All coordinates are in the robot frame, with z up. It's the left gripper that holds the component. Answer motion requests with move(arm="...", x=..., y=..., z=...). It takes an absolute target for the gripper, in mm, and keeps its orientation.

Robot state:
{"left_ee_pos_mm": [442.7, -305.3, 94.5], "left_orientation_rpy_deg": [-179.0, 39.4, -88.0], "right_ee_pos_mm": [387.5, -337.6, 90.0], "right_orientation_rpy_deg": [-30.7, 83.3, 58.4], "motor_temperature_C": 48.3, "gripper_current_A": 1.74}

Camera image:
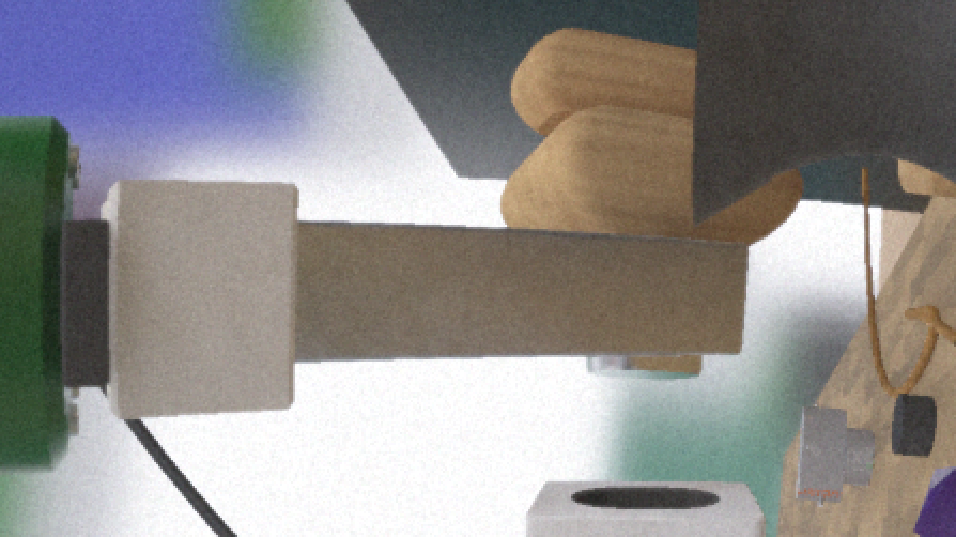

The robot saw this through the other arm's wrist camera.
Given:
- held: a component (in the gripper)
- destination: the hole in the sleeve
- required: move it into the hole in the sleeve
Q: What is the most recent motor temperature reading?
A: 48.3 C
